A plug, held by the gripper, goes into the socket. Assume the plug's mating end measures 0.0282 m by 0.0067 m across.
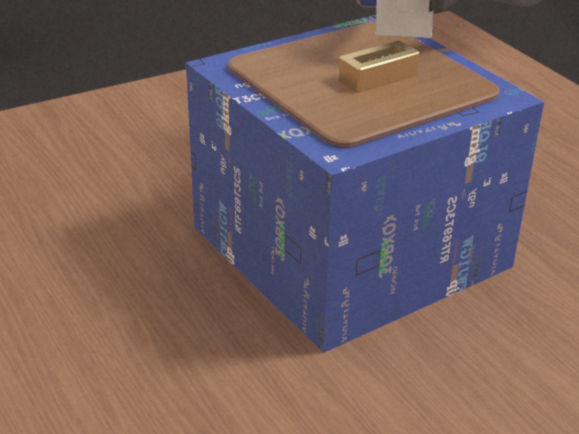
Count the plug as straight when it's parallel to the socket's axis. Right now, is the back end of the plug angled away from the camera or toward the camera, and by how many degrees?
Away from the camera, 2 degrees
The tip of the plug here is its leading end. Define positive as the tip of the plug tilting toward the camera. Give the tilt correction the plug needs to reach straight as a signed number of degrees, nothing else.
-2
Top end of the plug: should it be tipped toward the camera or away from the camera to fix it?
toward
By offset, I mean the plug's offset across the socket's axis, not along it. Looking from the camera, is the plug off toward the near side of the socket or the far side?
Far side
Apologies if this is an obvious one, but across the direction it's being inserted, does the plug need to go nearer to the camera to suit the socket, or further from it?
nearer
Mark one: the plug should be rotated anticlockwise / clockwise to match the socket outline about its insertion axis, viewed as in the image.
anticlockwise
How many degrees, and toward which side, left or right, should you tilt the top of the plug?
2 degrees, right
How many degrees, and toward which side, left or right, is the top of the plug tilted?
2 degrees, left
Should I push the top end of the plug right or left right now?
Right
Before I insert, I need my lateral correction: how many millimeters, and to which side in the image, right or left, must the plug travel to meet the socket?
11.0 mm, left
